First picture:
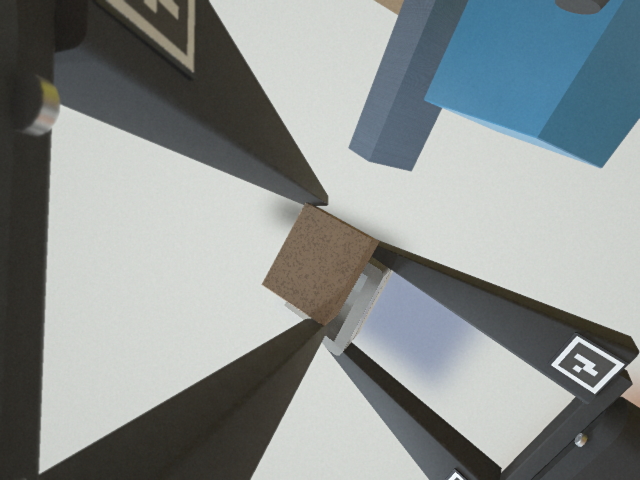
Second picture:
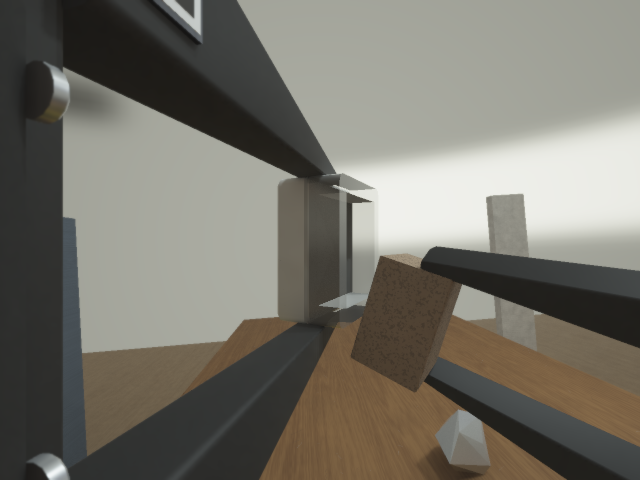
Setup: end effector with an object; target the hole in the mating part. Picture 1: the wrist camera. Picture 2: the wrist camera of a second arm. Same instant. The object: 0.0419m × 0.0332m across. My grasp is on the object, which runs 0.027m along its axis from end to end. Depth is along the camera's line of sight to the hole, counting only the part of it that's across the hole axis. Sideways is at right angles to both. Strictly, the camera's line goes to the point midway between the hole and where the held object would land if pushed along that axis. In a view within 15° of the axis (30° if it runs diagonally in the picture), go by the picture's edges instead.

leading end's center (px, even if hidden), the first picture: (330, 261)
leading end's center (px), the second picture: (379, 300)
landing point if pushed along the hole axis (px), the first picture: (336, 257)
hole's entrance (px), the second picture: (362, 249)
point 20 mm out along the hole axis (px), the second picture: (409, 249)
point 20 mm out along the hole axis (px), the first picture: (304, 305)
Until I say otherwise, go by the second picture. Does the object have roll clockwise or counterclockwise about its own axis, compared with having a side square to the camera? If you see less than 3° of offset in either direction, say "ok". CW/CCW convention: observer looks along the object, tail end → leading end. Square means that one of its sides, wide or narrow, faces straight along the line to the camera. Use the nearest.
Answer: counterclockwise
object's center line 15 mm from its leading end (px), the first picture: (322, 262)
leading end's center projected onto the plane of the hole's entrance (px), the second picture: (363, 299)
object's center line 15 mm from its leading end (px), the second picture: (413, 315)
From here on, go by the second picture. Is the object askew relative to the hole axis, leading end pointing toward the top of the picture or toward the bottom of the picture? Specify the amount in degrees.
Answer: 17.2° up
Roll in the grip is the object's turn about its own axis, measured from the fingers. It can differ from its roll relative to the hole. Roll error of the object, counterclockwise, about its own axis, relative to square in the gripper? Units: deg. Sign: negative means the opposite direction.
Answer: -29.8
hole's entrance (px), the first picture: (322, 292)
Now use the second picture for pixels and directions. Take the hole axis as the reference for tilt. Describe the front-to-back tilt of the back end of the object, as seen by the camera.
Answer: Leaning toward the camera
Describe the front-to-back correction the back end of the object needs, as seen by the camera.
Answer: Leaning away from the camera
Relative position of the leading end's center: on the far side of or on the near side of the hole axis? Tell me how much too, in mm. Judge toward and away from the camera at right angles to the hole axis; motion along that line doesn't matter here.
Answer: 3.7 mm to the far side
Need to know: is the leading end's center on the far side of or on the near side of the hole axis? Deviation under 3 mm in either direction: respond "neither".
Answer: far side
